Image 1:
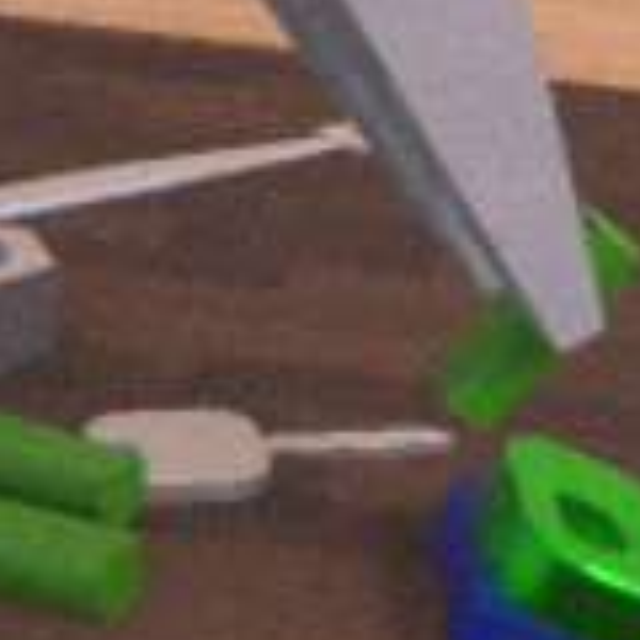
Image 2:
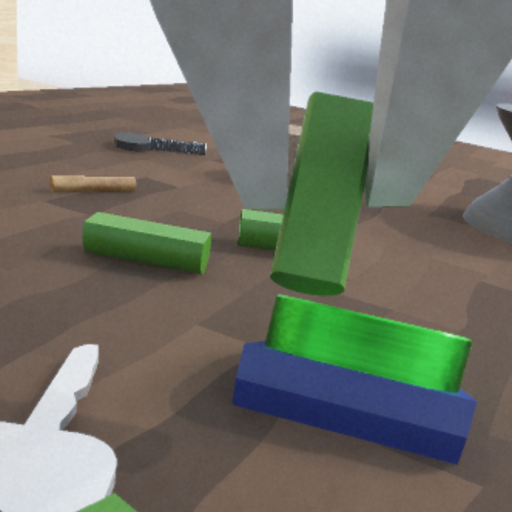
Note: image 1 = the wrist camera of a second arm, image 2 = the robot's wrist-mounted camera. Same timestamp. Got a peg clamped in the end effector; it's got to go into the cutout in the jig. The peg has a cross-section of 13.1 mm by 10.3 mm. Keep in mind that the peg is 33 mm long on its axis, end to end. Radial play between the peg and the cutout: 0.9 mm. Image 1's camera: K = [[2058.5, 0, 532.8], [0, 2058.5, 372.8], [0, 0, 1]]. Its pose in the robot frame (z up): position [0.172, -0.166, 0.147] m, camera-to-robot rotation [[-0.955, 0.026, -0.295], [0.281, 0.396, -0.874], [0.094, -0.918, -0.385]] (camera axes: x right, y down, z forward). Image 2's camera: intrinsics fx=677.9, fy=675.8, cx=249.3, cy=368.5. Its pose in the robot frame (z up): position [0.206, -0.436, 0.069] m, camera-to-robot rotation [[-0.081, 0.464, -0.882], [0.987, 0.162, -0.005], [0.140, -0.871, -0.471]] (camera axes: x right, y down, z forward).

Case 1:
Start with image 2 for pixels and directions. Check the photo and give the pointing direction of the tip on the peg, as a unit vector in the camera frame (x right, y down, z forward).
[-0.21, 0.97, -0.15]

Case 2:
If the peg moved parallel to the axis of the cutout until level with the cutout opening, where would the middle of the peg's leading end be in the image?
(303, 298)

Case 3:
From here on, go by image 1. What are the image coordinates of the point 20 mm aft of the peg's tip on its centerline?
(546, 297)

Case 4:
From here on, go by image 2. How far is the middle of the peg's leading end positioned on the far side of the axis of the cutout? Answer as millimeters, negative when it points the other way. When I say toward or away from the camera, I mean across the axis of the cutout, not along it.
-20

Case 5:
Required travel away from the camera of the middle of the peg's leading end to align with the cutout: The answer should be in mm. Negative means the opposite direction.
+20

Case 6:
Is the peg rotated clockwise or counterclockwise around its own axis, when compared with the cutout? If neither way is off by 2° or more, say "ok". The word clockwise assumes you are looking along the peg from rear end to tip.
counterclockwise

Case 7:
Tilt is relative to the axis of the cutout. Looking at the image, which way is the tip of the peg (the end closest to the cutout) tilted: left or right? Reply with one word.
right

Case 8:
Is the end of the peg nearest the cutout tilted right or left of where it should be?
right

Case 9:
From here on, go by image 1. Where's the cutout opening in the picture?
(586, 521)

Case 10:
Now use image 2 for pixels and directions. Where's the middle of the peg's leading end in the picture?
(307, 283)

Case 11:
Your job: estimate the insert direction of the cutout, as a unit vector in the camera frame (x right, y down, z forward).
[-0.23, 0.97, 0.11]

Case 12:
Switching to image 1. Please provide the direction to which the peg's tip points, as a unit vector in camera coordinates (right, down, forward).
[-0.66, 0.73, 0.17]

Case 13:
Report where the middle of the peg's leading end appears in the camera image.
(455, 399)

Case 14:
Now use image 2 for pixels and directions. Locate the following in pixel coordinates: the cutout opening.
(396, 322)

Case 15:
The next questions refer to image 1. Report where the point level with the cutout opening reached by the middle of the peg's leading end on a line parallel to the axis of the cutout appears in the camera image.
(446, 415)

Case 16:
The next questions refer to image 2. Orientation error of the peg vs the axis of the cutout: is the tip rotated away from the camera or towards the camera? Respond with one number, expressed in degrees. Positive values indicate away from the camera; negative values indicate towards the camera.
-15

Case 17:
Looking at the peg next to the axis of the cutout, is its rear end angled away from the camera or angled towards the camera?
away

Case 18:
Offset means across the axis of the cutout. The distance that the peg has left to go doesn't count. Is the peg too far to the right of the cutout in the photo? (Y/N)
N

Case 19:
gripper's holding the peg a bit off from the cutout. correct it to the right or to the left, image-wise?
to the right

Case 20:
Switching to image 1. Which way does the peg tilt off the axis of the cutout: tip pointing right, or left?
left

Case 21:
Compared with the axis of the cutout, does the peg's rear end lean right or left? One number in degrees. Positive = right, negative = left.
+13
